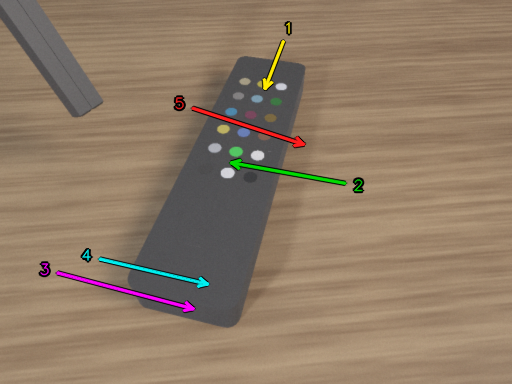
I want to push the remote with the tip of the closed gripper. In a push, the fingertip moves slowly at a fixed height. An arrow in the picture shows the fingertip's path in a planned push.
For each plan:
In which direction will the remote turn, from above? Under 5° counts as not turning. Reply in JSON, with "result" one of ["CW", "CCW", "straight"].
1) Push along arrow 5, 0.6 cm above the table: {"result": "CW"}
